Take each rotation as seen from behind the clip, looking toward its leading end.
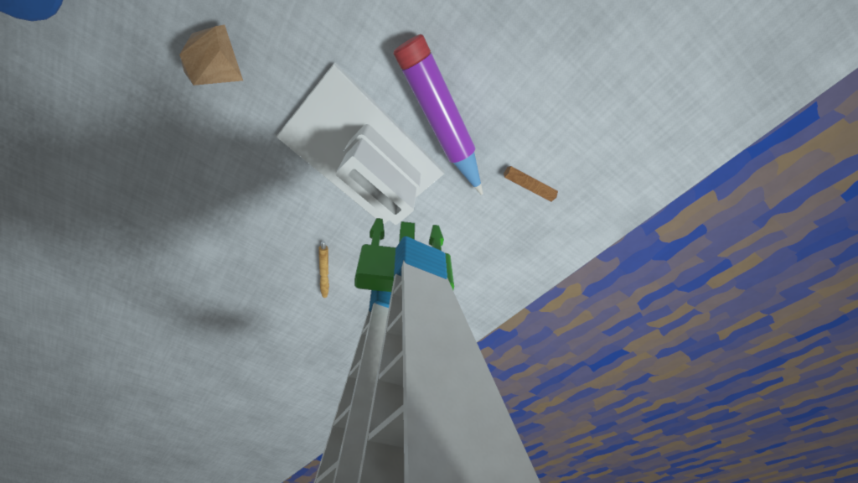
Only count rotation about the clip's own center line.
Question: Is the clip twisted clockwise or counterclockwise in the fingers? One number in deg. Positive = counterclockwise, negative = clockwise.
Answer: 22
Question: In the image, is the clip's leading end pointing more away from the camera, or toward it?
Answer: away
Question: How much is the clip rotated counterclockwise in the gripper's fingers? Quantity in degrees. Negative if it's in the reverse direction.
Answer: 22
